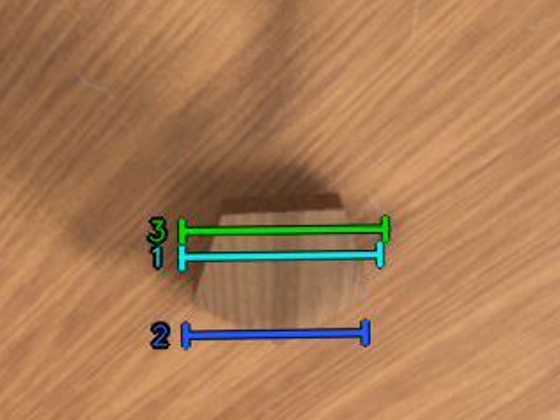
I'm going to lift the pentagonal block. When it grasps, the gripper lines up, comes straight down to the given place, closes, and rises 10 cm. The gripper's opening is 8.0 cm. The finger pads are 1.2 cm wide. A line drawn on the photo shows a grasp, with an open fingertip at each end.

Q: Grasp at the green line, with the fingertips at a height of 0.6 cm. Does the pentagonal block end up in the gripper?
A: Yes
